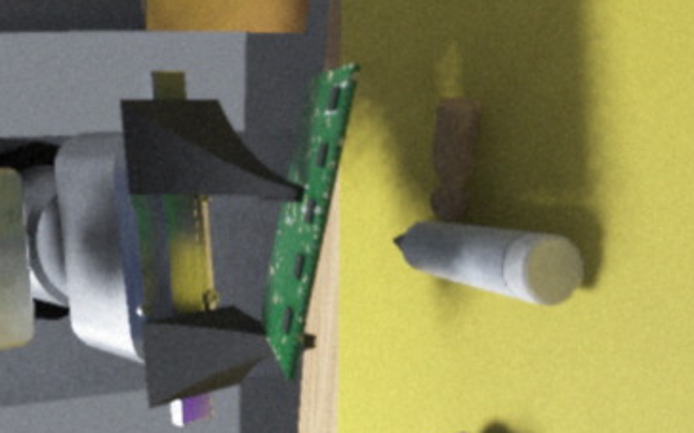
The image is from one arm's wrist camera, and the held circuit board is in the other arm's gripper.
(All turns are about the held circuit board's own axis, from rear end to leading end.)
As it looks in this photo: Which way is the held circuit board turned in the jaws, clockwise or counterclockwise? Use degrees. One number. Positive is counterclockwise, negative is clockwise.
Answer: -15
